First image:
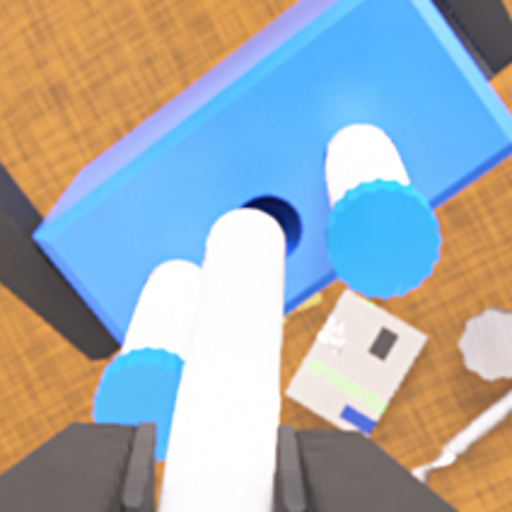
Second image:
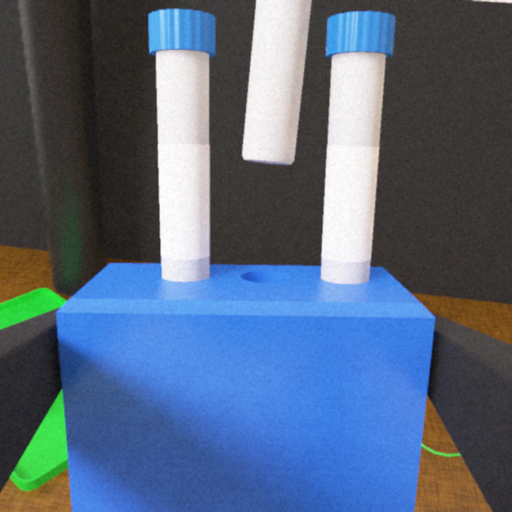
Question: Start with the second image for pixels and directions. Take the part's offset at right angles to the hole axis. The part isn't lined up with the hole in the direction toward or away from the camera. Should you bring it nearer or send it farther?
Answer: Farther

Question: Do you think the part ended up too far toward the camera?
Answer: Yes

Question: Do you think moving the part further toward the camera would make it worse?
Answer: Yes

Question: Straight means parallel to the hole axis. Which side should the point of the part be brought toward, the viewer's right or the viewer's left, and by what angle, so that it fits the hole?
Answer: The viewer's right, 5°

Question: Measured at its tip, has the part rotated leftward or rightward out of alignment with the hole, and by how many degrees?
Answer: Leftward, 5°

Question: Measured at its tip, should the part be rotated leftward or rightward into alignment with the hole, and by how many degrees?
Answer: Rightward, 5°

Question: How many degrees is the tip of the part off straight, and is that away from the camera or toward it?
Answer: 5°, toward the camera

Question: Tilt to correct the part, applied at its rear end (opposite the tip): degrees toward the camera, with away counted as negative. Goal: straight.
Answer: 5°
